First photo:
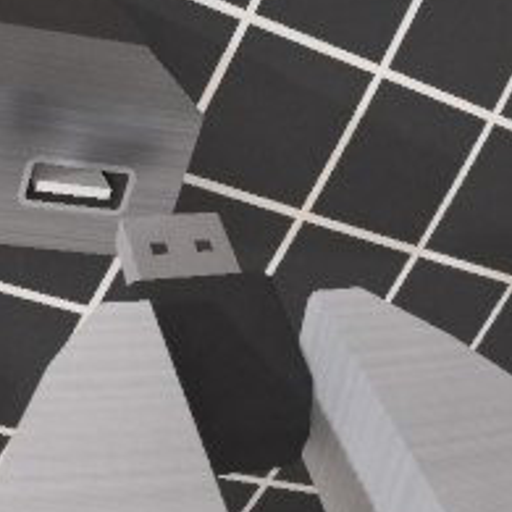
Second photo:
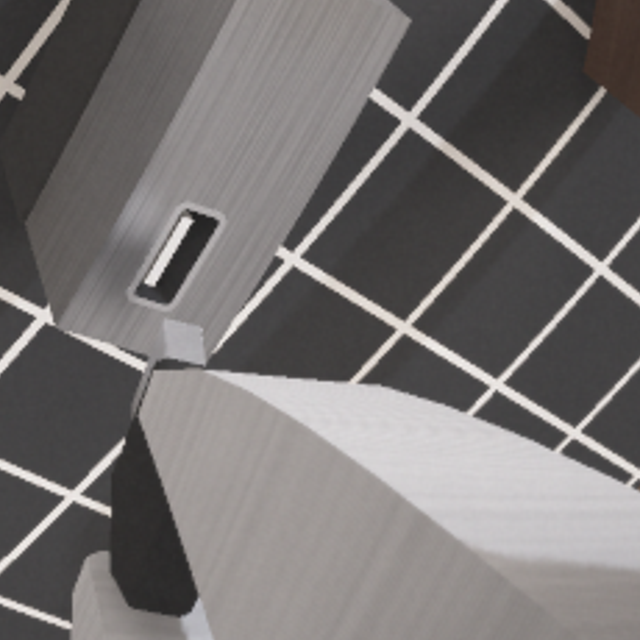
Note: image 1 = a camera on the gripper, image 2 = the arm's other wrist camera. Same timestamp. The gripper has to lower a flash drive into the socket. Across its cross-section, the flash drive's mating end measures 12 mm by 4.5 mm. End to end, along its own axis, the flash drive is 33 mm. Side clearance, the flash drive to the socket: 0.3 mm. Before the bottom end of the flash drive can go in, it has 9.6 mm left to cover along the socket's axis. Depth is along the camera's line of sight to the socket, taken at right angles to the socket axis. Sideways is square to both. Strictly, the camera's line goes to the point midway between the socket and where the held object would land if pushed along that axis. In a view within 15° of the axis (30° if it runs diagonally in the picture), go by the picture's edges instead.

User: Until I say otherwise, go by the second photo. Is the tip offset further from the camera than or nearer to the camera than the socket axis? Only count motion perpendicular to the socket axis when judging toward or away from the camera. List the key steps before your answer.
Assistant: The second photo: tip at (166, 365), socket at (176, 258)
The first photo: tip at (165, 227), socket at (77, 186)
Let g be the gap along the axis, d the offset away from the second photo's camera, and s the offset to the right in the second photo
s ≈ -5.9 mm
In the second photo it looks 10.5 mm out along the axis: 0.6 g + 0.8 d + 0.03 s = 10.5
In the first photo it looks 7.0 mm across the axis (right is positive): 0.99 d - 0.15 s = 7.0
Solving: g = 9.6 mm, d = 6.2 mm
Answer: Further
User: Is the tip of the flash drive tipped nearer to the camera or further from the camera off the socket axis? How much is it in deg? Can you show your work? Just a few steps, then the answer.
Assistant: Tip at (166, 365)
30 mm back along its center line: (177, 540)
If it were straight, that would be at (239, 557)
The difference has a component of 33.6 px nearer to the camera
At about 6.74 px/mm, that's 33.6 / 6.74 = 5.0 mm
Its tail end leans asin(5.0 / 30) = 10° that way, so its tip points further from the camera
Answer: 10 deg further
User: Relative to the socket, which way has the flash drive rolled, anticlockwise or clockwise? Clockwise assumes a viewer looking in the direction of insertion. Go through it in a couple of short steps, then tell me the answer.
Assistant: Across its tip, its midline runs from (147, 361) to (185, 369)
Matched to the socket, that would run from (148, 358) to (183, 372)
So it's rolled about 11° anticlockwise
Answer: Anticlockwise
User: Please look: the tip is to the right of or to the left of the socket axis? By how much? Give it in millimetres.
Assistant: 5.9 mm left
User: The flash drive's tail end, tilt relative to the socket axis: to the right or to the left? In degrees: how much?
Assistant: 9 deg left
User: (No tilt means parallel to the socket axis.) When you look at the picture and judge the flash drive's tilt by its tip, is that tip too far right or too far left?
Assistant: The tip is too far right.
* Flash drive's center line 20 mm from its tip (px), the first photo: (210, 354)
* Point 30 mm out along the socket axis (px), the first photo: (150, 325)
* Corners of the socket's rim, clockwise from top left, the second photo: (183, 207), (221, 220), (169, 306), (132, 294)
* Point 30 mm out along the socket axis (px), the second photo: (252, 425)
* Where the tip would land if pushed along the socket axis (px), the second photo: (147, 316)
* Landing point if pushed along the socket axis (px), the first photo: (141, 189)
